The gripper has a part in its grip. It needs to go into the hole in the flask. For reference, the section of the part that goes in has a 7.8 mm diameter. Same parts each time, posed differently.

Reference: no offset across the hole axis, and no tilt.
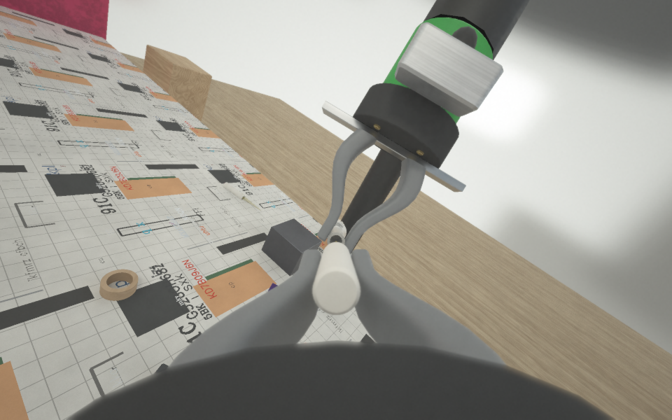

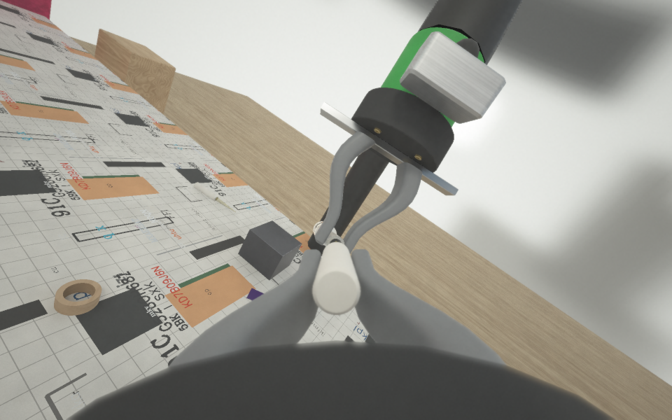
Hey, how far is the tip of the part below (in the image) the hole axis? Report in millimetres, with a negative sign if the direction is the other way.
-2

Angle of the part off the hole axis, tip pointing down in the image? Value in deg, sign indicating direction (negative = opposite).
0

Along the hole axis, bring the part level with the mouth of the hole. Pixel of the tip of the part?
(335, 241)
